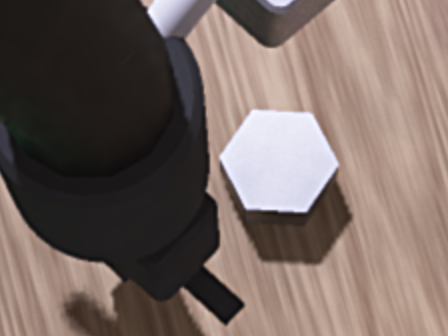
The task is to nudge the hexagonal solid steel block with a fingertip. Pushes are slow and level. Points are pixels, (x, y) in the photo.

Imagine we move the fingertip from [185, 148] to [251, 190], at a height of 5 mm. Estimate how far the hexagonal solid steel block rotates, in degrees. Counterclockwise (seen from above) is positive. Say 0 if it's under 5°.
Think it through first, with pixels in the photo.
In the photo, it goes mostly right.
The center of mass is at [278, 168].
The push's line passes below the center of mass.
Pushing right, below the center of mass, turns it counterclockwise.
Answer: 18
